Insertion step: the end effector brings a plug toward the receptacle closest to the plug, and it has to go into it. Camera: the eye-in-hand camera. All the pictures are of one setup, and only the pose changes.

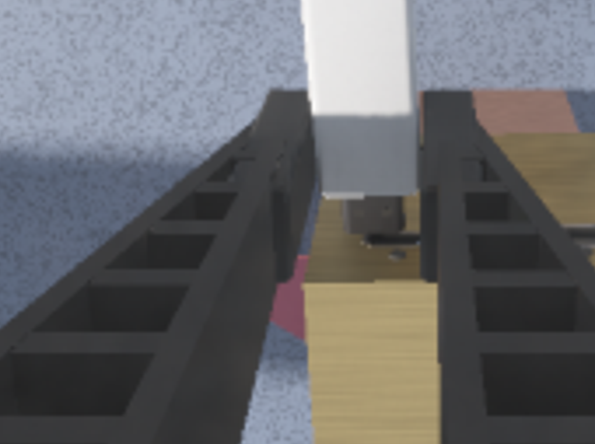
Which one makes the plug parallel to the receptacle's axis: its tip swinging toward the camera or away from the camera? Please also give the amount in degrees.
3° toward

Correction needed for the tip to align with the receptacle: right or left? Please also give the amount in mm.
3.1 mm right

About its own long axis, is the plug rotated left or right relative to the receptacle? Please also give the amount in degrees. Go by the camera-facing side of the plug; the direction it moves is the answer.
0°
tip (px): [374, 229]
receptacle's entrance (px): [398, 238]
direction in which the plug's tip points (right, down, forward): [0.03, 0.92, 0.38]

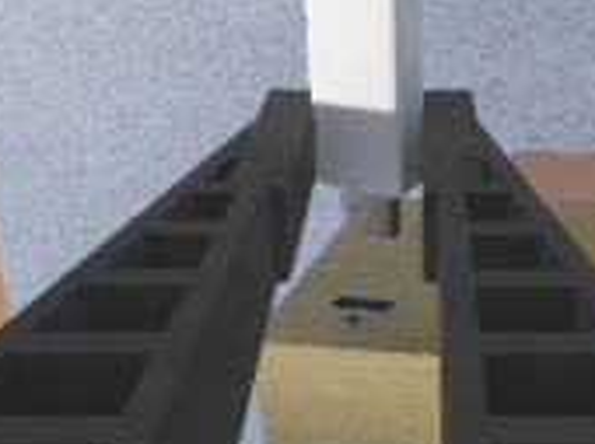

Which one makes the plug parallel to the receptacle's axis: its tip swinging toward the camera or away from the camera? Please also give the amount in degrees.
2° toward

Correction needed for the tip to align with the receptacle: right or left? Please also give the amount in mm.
2.4 mm left

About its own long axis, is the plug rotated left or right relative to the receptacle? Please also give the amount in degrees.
10° left
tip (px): [371, 230]
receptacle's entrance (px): [362, 304]
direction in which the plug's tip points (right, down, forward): [0.01, 0.96, 0.29]

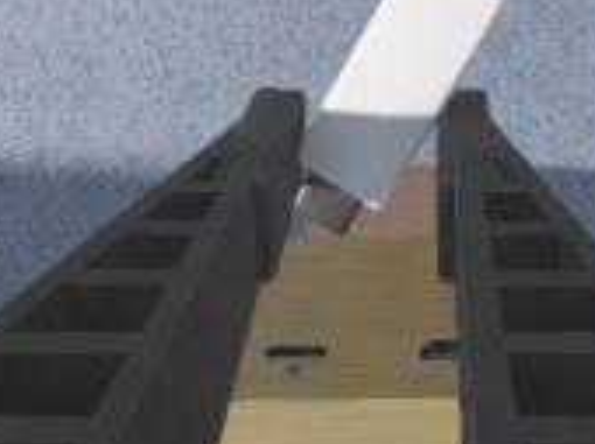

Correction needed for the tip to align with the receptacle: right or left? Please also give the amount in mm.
3.7 mm left

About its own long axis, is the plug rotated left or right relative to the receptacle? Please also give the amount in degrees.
10° left
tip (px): [317, 219]
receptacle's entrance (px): [296, 352]
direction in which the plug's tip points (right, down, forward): [-0.50, 0.83, 0.26]

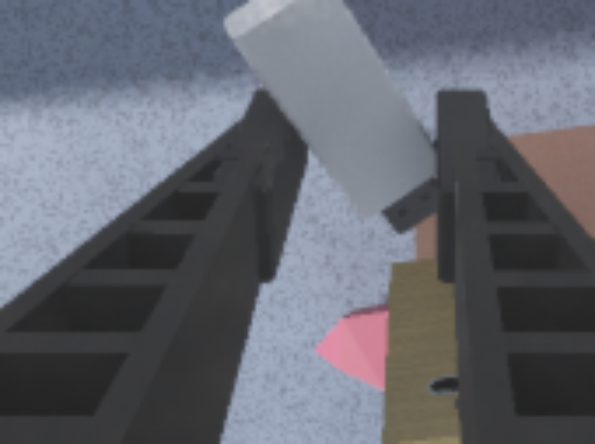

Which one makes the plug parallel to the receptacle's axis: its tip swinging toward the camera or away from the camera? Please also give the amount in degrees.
10° toward

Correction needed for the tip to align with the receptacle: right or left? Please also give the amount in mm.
1.3 mm right

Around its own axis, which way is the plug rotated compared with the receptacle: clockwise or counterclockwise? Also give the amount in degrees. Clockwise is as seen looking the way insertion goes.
18° counterclockwise
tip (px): [422, 216]
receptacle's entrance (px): [460, 383]
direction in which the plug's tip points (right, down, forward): [0.44, 0.74, 0.51]

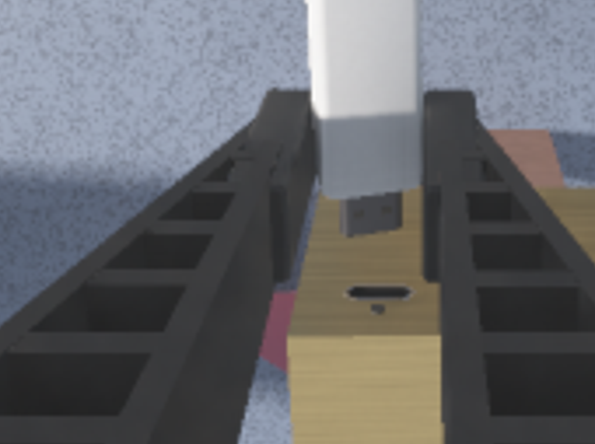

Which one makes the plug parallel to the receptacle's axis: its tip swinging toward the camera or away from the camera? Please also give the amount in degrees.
2° toward

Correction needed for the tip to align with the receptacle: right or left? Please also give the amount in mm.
0.9 mm right

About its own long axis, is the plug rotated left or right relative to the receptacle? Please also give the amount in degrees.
16° right
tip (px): [371, 230]
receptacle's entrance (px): [379, 292]
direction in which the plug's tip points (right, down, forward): [0.01, 0.94, 0.35]

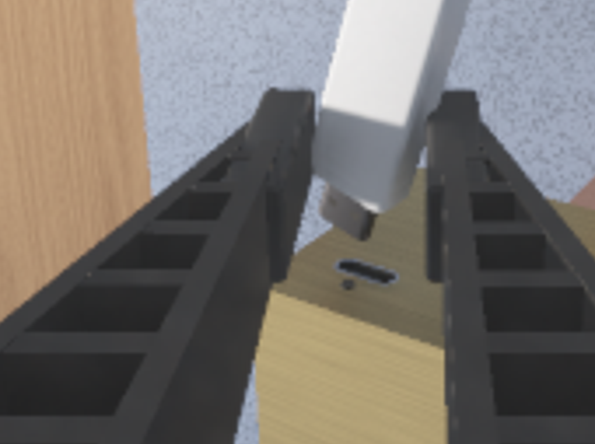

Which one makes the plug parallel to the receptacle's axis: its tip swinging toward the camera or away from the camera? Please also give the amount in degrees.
9° toward

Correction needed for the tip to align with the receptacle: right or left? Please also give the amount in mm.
2.9 mm right

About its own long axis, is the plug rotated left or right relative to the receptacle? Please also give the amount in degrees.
0°
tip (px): [343, 225]
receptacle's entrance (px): [366, 271]
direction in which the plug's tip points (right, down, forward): [-0.27, 0.87, 0.41]

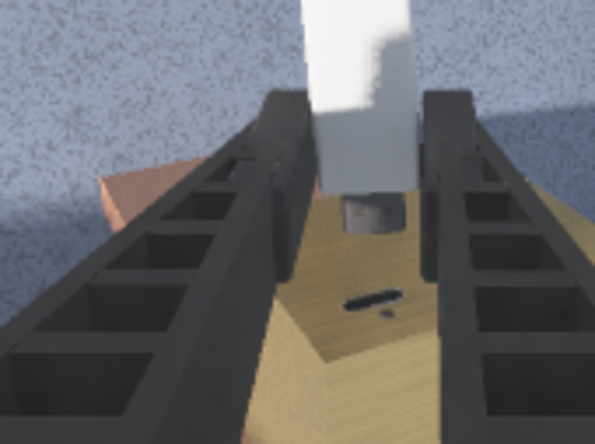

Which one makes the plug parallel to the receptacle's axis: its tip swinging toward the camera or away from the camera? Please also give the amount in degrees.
0°

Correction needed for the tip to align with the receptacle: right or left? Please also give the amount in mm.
0.6 mm left

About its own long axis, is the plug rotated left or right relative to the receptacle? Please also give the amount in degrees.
28° left
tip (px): [375, 230]
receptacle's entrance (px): [372, 300]
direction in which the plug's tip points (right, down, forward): [0.05, 0.95, 0.31]
